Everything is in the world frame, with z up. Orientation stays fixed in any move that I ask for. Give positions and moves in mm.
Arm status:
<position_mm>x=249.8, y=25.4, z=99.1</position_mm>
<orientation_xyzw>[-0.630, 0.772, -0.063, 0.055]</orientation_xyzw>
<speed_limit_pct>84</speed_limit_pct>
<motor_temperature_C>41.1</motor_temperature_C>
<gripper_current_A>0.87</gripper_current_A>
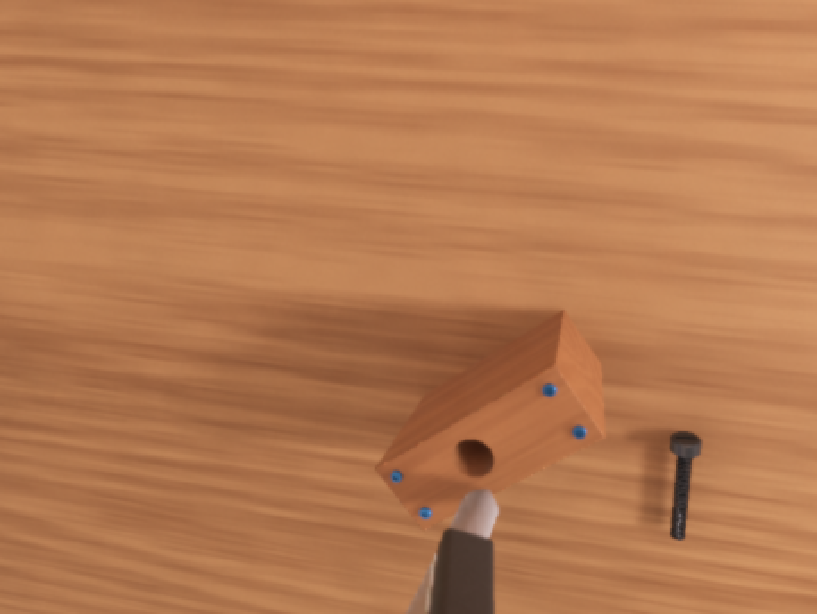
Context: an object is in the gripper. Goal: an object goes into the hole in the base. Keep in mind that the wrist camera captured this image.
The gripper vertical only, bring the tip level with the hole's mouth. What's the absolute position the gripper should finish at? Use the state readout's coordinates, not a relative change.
x=249.8, y=25.4, z=97.5
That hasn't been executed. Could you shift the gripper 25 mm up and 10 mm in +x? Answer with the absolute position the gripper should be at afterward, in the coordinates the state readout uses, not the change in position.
x=259.8, y=25.4, z=124.1
